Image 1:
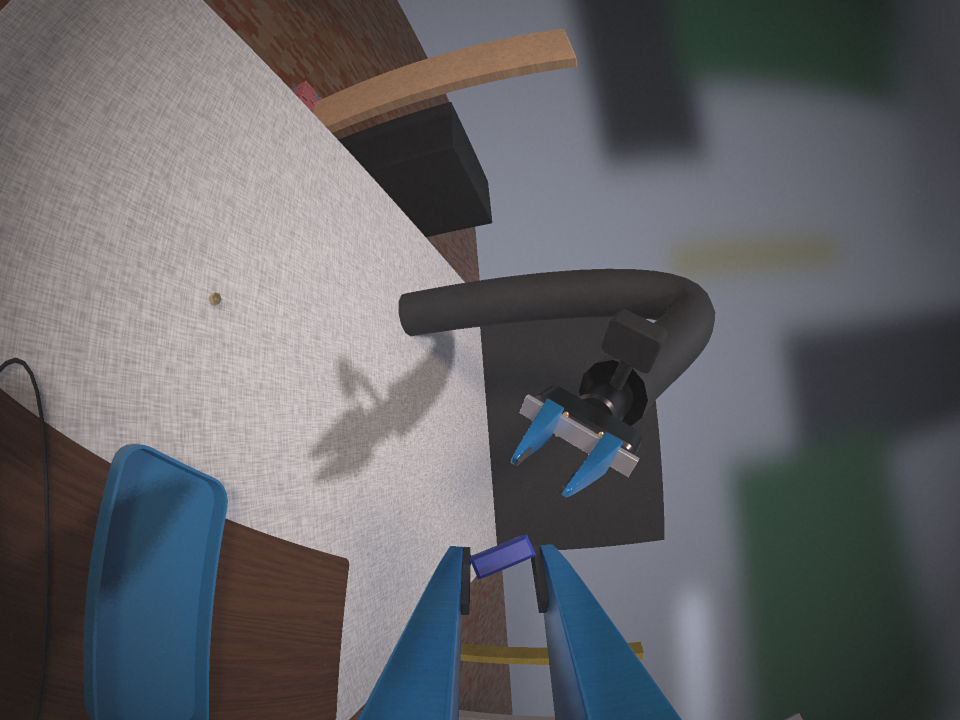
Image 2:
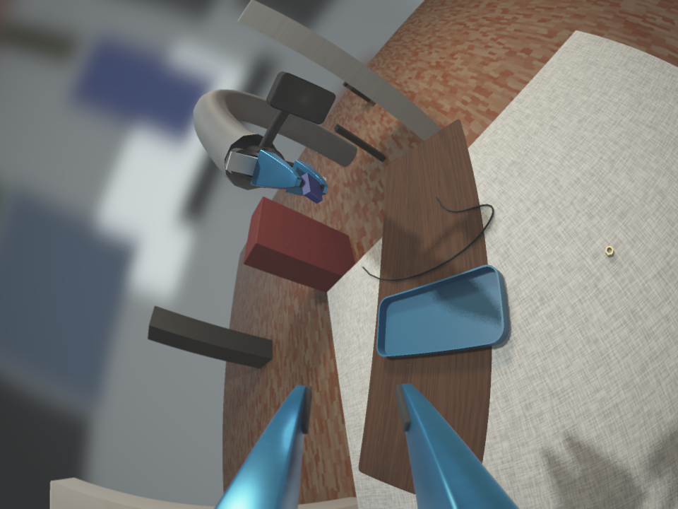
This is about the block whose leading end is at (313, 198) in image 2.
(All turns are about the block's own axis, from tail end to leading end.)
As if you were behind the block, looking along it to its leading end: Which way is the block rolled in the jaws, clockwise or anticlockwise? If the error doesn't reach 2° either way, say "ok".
Anticlockwise

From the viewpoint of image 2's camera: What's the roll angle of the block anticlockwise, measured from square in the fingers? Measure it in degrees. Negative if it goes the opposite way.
-22.5

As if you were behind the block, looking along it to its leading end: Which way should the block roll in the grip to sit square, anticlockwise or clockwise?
Clockwise
